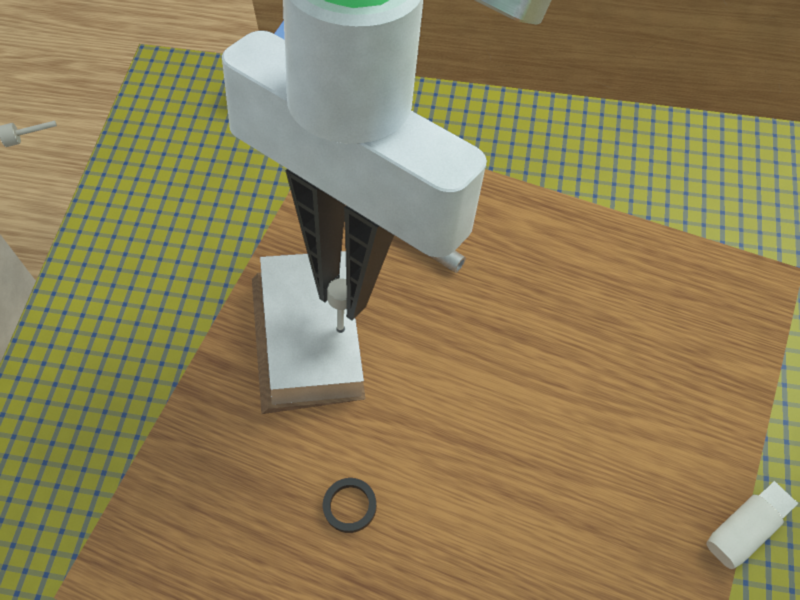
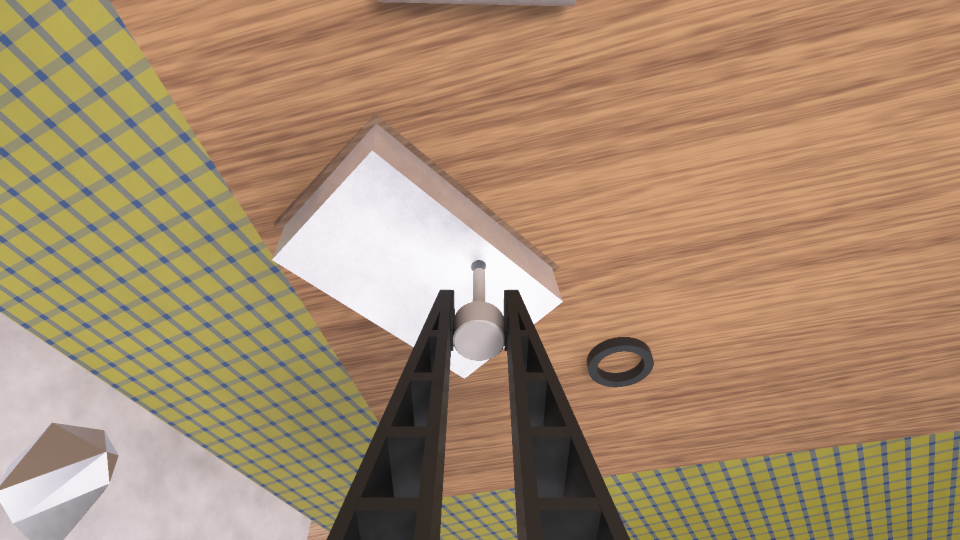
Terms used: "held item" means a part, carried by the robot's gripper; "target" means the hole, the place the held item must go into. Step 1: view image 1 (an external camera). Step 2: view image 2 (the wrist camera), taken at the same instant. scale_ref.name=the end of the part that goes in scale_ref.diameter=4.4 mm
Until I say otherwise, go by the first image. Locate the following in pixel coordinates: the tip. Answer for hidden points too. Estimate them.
[340, 327]
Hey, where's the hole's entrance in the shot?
[340, 328]
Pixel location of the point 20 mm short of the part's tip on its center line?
[340, 308]
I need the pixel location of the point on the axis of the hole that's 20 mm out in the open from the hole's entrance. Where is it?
[342, 313]
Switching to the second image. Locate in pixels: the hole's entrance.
[478, 266]
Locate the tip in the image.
[479, 272]
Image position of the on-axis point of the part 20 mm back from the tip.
[479, 304]
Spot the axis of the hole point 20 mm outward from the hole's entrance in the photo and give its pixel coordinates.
[483, 300]
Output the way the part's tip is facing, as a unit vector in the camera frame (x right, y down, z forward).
[0.00, -0.53, 0.85]
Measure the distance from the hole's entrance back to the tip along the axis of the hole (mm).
3
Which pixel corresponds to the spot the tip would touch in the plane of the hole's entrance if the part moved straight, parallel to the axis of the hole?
[478, 267]
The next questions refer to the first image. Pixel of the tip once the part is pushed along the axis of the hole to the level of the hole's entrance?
[340, 329]
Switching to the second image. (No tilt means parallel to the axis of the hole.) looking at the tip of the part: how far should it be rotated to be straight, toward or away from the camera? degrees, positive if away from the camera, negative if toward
-5°
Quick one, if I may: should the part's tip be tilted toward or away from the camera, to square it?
Toward
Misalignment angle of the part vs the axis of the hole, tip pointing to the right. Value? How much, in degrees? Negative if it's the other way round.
4
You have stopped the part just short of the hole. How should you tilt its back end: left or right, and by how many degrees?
Right, 4°
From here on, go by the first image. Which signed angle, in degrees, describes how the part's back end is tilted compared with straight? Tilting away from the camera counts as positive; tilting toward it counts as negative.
+6°
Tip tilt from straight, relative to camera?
6° toward the camera.
